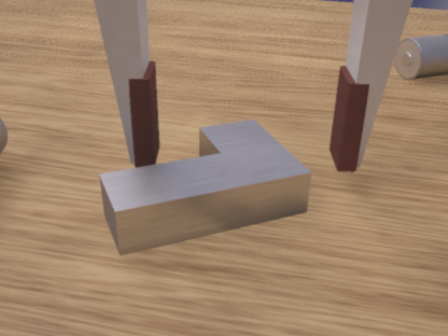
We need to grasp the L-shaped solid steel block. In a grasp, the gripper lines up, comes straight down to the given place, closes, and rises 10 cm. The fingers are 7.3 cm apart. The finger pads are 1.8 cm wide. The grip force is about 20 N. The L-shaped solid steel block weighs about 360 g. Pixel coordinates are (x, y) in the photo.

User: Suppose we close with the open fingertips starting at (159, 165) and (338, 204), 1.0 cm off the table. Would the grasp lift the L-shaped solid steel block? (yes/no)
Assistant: yes
